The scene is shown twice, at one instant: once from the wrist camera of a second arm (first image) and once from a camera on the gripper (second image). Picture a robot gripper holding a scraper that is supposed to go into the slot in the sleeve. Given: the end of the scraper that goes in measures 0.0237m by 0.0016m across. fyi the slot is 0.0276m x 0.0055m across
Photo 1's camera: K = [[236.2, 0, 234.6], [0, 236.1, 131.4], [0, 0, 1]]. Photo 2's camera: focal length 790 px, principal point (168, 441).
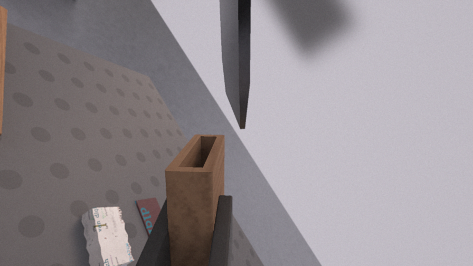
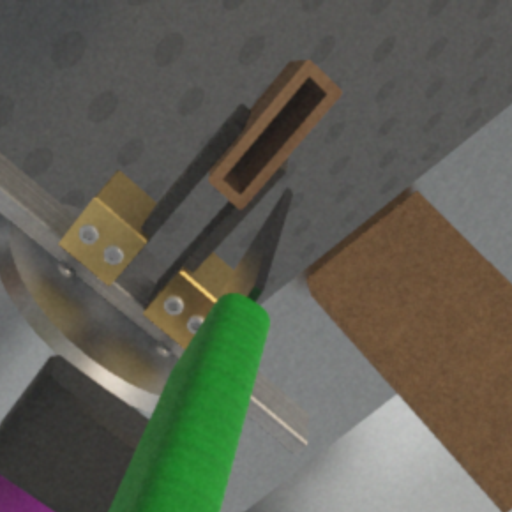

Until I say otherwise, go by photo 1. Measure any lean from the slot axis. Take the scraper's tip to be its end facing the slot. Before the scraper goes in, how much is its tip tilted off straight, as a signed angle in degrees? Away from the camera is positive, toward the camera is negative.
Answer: +13°
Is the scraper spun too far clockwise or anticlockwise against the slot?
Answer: anticlockwise
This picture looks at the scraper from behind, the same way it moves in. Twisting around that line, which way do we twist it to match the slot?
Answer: Clockwise.
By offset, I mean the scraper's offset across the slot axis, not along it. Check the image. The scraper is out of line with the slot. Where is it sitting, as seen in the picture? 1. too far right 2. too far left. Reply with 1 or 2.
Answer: 1
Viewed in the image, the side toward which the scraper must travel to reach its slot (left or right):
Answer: Left
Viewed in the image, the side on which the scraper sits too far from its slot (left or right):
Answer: Right
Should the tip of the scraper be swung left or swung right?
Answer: It should be swung left.
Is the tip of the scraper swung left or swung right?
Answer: It's swung right.
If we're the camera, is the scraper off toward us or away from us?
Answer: toward us
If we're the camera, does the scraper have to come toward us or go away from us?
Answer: away from us
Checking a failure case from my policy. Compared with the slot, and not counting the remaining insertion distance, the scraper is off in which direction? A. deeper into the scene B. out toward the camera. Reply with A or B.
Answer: B
